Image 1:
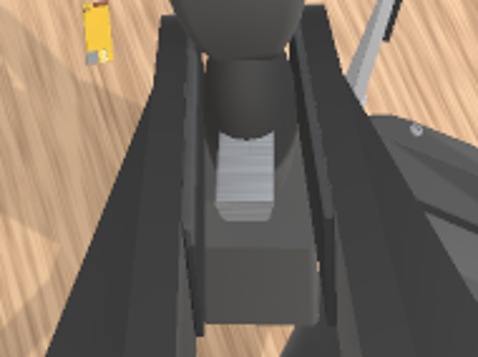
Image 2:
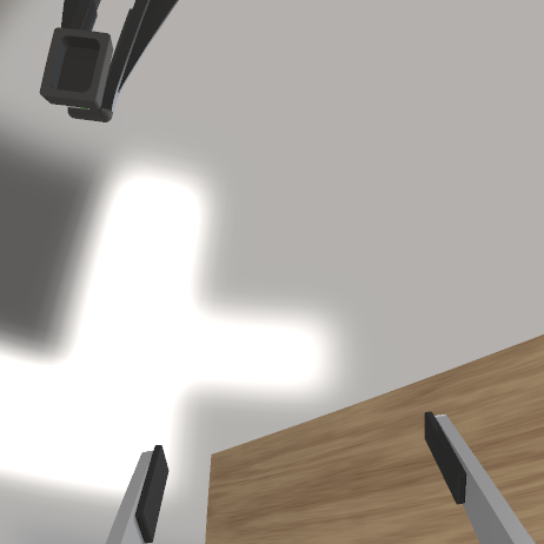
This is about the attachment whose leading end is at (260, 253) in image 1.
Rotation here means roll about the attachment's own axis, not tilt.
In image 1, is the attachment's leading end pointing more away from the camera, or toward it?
Away

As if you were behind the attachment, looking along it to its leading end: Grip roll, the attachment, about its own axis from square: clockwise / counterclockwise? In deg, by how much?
4.9 degrees clockwise

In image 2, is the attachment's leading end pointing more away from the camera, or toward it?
Toward

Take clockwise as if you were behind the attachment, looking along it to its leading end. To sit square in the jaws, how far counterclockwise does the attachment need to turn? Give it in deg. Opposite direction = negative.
+4.9

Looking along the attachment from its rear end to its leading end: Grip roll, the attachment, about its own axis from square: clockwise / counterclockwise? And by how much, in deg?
4.9 degrees clockwise

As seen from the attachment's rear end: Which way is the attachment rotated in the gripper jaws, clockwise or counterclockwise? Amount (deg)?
4.9 degrees clockwise
